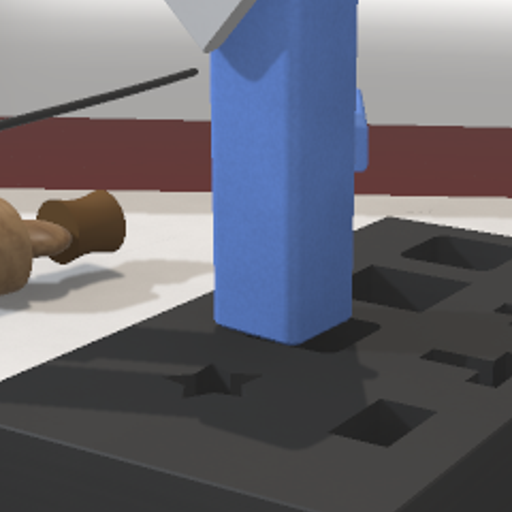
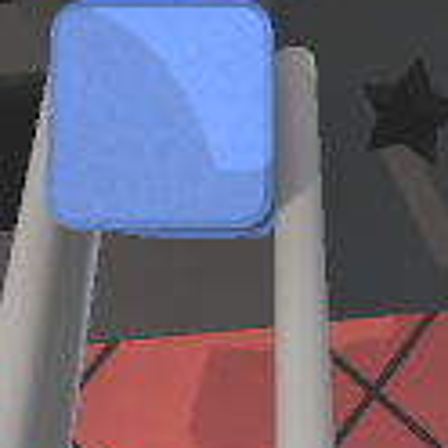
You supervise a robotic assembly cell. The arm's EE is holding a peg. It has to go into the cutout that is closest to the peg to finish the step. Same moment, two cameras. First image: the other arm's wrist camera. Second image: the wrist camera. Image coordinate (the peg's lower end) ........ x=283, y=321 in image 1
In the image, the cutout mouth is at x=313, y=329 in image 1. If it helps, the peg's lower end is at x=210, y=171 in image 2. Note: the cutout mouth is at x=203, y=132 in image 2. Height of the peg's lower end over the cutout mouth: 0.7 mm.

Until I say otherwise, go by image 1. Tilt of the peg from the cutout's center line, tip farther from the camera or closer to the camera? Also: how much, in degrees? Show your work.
If it were straight, the peg would be seen about 72° from end-on
It's seen about 69° from end-on
Its back end leans 72 - 69 = 3° closer to the camera, so its tip points farther from the camera
So: Farther, 3°

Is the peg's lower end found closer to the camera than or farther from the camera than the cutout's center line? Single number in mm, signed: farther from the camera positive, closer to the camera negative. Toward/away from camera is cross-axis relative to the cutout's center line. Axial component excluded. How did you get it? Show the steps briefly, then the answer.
Tip at x=283, y=321, cutout at x=313, y=329
Gap along the axis ≈ 0.7 mm
Pushed straight in, it lands at x=283, y=325
Its miss has a component of 4.5 px farther from the camera
Scale that way ≈ 1.76 px/mm
Offset = 4.5 / 1.76 = 2.6 mm
So: 2.6

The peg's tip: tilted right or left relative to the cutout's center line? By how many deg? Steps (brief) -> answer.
Tip at x=283, y=321
50 mm back along its center line: x=283, y=45
If it were straight, that would be at x=286, y=43
The difference has a component of 2.1 px left
At about 5.9 px/mm, that's 2.1 / 5.9 = 0.4 mm
Its back end leans asin(0.4 / 50) = 0° that way
So: 0°

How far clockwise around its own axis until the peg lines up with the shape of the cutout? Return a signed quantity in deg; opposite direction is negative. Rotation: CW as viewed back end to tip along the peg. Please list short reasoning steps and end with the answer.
Across its tip, its midline runs from x=245, y=311 to x=323, y=332
Matched to the cutout, that would run from x=243, y=312 to x=325, y=331
So it's rolled about 5° clockwise
So: -5

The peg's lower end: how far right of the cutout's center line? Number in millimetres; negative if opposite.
-5.4

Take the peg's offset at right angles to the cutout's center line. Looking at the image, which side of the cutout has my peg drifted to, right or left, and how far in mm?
Left, 5.4 mm
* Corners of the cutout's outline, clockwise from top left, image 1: x=237, y=334, x=295, y=306, x=387, y=325, x=333, y=355
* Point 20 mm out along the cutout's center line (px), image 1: x=315, y=222
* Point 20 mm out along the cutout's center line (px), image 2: x=190, y=123
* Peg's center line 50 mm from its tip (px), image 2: x=190, y=147
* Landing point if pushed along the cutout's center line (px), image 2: x=211, y=171
